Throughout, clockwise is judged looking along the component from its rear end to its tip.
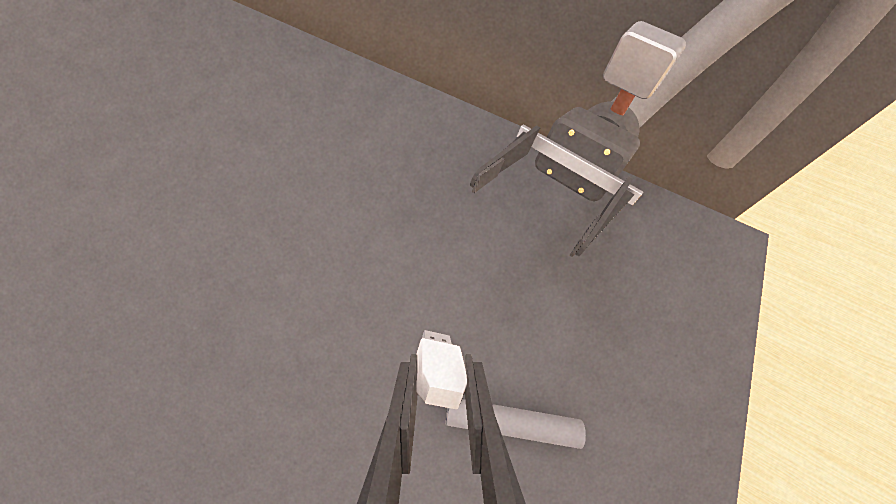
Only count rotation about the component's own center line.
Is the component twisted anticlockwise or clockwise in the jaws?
Clockwise
